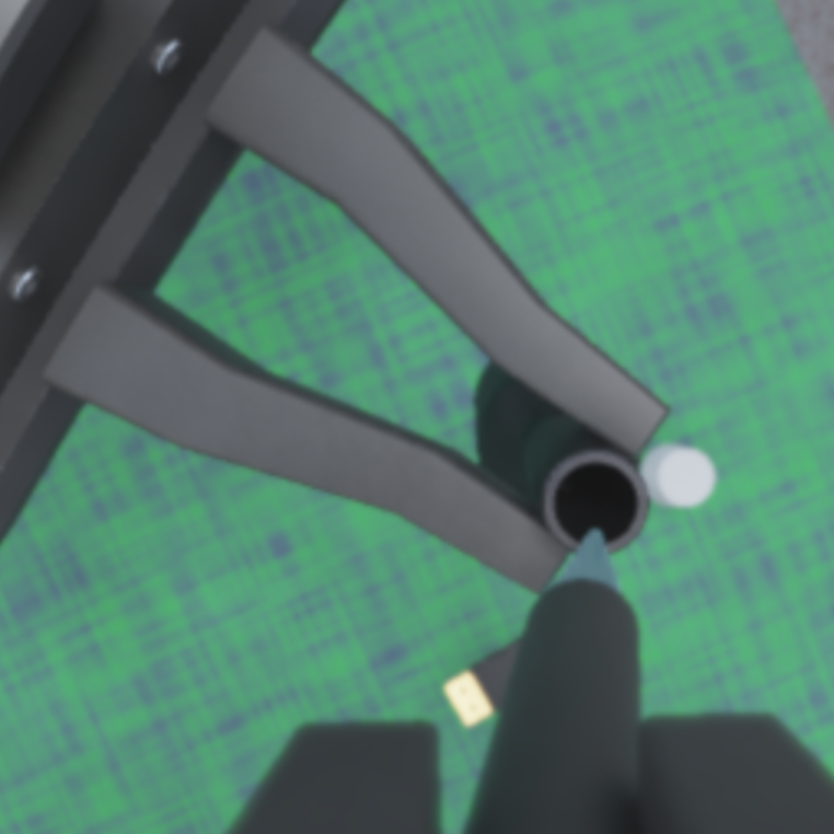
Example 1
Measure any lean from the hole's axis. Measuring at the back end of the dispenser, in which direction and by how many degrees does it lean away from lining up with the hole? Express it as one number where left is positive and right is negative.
+6°
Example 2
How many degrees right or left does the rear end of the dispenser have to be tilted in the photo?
6° right.
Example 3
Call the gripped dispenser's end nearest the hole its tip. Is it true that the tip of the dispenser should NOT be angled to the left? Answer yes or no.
no
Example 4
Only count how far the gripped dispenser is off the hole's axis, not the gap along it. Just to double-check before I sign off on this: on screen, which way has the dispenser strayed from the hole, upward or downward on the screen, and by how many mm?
Downward, 3.9 mm
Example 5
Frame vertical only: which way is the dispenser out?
Toward the bottom
